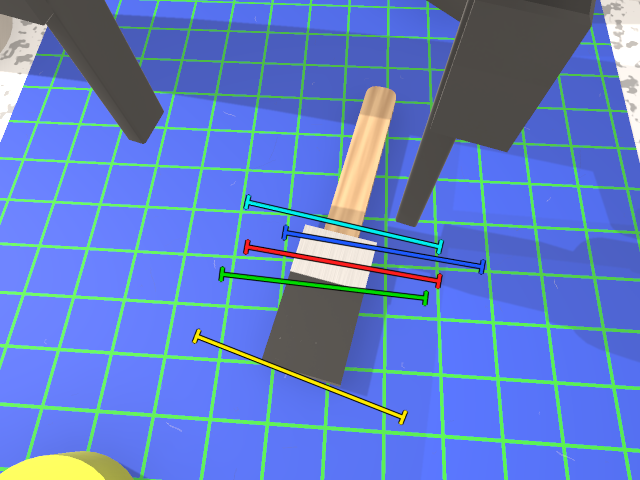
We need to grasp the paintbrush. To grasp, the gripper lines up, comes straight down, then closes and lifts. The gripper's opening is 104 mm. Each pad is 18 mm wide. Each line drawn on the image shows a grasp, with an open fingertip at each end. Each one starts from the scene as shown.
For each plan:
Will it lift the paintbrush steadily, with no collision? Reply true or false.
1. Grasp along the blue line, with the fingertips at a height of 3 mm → true
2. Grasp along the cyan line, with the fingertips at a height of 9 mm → true
